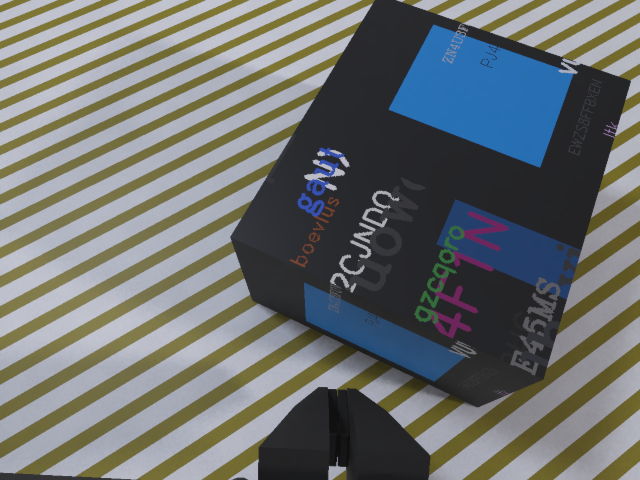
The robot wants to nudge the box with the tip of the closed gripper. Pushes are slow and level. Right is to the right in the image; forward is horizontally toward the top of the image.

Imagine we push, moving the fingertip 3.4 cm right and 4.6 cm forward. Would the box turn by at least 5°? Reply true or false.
true
